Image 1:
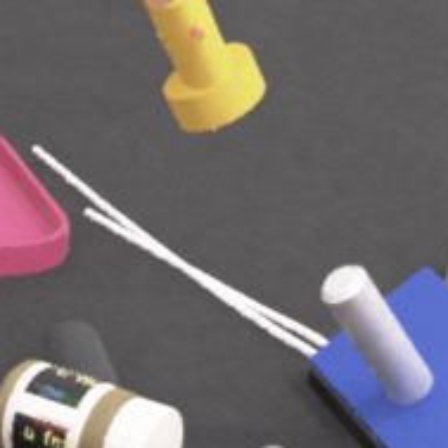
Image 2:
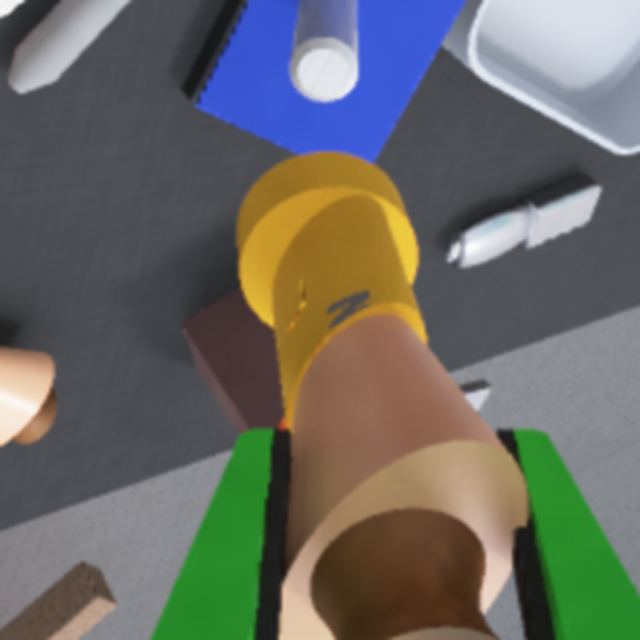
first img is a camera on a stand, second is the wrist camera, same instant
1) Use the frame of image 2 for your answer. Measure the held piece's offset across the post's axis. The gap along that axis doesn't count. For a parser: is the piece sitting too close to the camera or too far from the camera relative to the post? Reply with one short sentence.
It is too close to the camera.
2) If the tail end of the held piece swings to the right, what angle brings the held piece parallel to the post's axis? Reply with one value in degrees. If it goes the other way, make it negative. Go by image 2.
-8
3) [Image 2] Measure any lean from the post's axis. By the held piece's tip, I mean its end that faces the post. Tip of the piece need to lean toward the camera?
No
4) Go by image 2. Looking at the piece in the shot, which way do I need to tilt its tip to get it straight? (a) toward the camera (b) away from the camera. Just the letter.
b
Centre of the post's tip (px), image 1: (340, 280)
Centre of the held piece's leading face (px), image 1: (221, 104)
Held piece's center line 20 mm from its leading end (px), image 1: (192, 42)
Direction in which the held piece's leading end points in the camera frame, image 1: [0.42, 0.68, 0.60]
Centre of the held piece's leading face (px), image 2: (320, 225)
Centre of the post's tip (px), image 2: (323, 72)
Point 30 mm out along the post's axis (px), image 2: (320, 130)
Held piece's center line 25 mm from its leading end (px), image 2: (343, 327)
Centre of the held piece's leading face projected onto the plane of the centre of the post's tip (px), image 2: (328, 63)
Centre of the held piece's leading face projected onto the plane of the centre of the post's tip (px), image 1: (336, 277)
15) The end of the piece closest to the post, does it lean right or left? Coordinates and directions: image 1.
It leans left.
